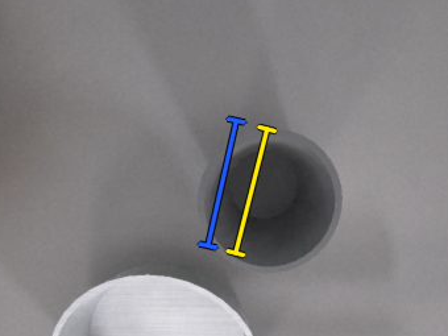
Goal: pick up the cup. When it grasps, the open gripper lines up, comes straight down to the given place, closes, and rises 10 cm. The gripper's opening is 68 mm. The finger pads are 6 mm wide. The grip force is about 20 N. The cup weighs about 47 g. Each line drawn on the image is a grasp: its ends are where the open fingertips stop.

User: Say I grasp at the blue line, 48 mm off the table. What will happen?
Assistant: It slips out as the fingers close.
